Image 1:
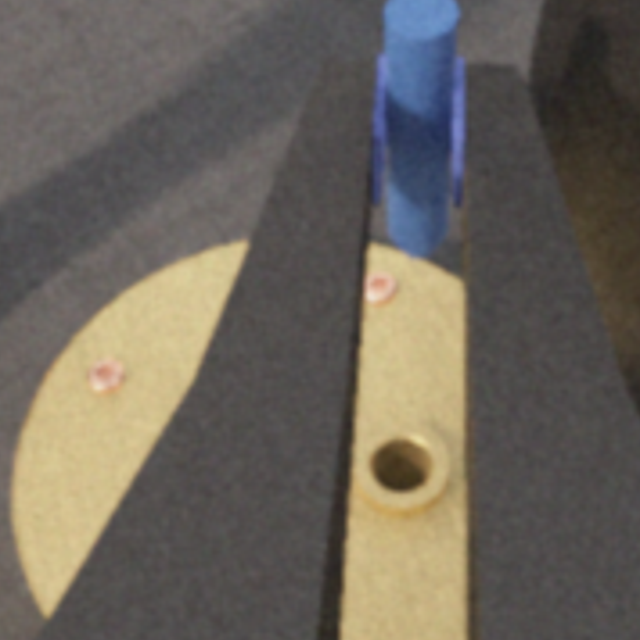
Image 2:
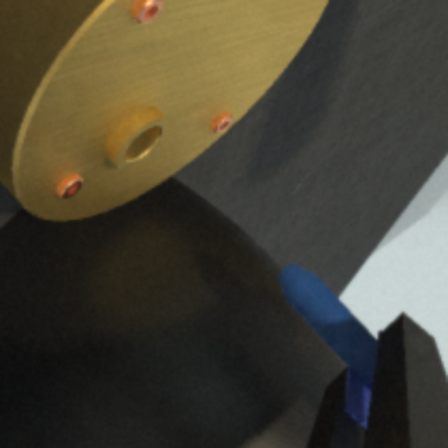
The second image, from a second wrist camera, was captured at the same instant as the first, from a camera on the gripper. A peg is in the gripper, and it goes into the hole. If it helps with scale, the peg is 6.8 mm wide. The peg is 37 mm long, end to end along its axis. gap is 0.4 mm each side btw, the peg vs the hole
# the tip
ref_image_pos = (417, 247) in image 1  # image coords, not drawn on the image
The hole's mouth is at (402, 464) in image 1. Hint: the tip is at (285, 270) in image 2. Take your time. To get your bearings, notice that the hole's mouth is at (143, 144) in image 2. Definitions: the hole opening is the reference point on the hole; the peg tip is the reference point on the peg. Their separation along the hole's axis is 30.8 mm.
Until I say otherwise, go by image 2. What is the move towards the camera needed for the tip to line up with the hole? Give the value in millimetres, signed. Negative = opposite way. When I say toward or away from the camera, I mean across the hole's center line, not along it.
+10.7

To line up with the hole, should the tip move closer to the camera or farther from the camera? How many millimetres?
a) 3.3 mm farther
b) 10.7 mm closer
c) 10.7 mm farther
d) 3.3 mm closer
b
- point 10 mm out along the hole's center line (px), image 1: (402, 424)
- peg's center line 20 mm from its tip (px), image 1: (419, 132)
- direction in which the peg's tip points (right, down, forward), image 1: [-0.02, 0.61, 0.79]
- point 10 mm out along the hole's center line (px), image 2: (181, 183)
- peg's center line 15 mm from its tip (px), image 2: (344, 333)
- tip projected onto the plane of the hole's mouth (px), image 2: (170, 150)
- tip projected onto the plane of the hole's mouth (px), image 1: (415, 387)
